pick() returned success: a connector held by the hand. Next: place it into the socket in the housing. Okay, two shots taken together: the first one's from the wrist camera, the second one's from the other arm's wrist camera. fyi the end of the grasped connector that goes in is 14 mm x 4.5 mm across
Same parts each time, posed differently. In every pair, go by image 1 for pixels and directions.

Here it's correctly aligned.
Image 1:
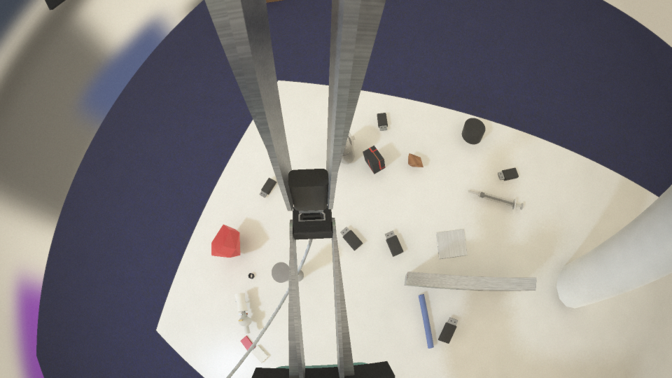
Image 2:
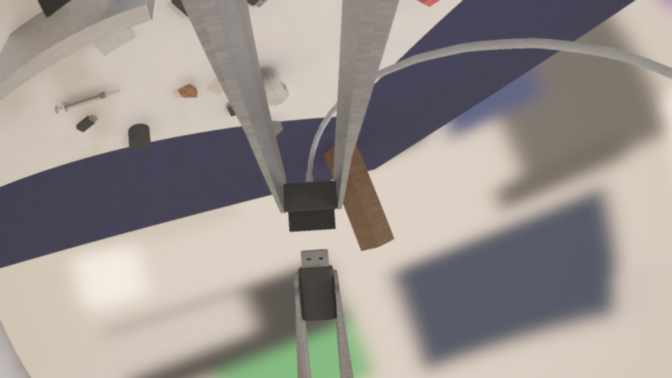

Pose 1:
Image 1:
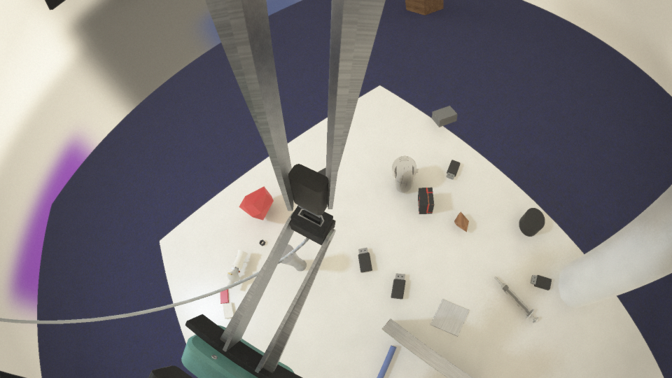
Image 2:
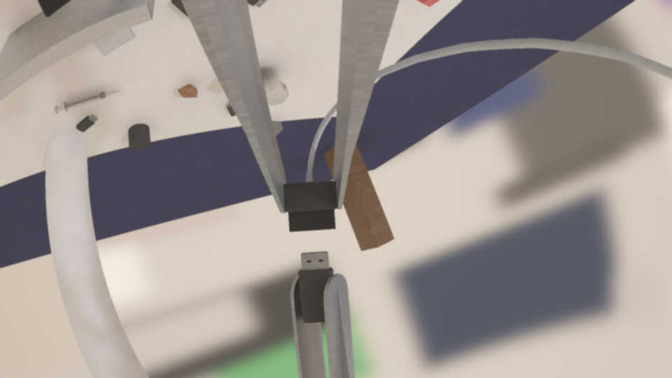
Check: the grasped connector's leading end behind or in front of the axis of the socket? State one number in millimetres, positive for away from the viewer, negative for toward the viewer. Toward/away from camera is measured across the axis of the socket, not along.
-0.1
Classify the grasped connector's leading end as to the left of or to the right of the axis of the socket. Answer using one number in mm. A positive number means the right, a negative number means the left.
0.0
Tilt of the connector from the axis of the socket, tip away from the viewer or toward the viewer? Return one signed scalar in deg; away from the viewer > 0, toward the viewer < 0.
0
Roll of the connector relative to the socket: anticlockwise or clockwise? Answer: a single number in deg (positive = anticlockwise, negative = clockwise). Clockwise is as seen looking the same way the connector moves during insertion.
0
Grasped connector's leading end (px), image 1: (311, 209)
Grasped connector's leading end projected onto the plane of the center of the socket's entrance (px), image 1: (311, 216)

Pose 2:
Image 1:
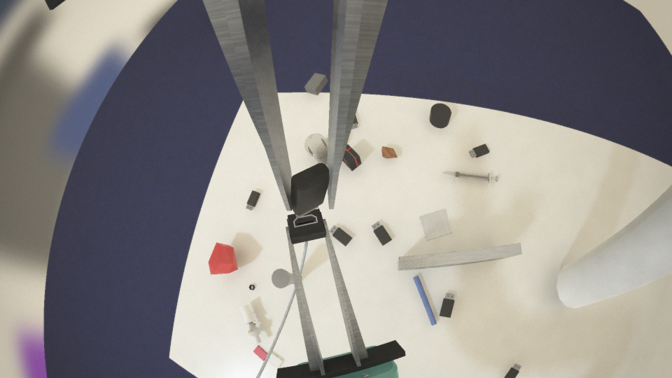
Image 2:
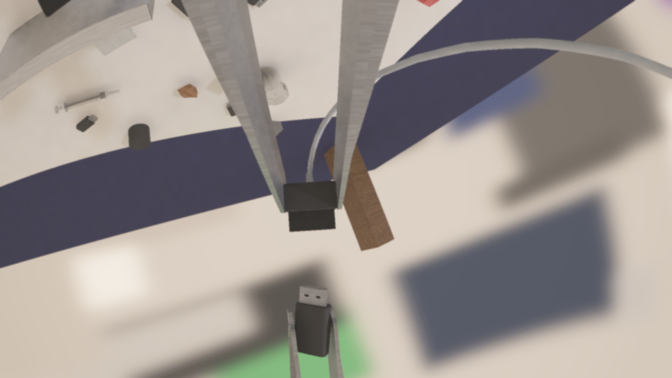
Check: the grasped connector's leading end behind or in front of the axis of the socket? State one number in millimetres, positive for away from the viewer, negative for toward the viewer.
-4.6
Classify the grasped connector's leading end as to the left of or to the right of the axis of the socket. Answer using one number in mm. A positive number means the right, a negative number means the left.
1.6
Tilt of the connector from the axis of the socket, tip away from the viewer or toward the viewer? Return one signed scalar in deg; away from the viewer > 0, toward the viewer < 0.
0
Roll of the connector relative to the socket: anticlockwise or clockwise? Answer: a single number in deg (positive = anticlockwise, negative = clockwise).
20
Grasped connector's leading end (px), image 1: (306, 210)
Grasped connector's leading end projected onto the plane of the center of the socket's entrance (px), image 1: (308, 226)

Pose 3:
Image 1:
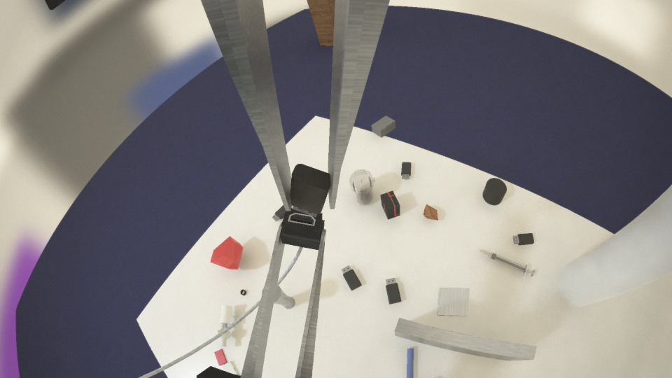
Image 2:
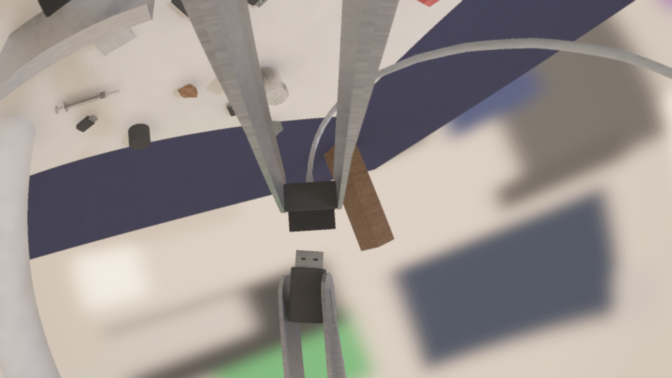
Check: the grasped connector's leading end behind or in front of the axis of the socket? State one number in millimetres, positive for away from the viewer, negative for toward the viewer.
-0.6
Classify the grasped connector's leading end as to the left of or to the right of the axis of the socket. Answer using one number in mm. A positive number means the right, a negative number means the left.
2.4
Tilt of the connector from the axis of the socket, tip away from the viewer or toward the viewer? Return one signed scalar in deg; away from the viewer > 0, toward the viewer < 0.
9
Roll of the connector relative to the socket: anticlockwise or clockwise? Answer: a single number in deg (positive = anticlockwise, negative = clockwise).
-7
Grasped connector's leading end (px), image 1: (305, 210)
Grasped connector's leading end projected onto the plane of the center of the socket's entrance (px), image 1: (306, 219)

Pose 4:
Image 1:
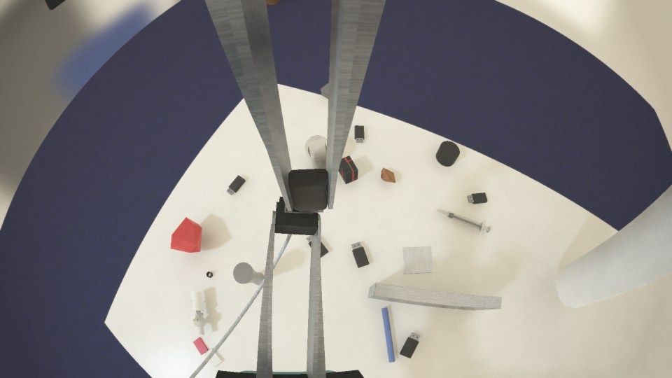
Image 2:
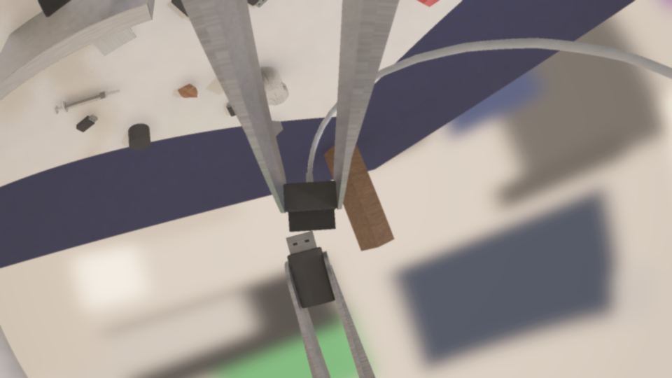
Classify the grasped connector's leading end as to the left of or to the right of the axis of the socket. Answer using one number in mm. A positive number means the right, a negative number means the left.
7.1
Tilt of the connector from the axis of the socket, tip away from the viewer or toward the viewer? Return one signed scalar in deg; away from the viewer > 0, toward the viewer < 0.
6
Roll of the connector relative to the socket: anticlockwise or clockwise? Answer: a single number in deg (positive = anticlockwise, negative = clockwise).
2
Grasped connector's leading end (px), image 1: (311, 209)
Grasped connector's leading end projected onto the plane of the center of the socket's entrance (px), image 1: (310, 210)
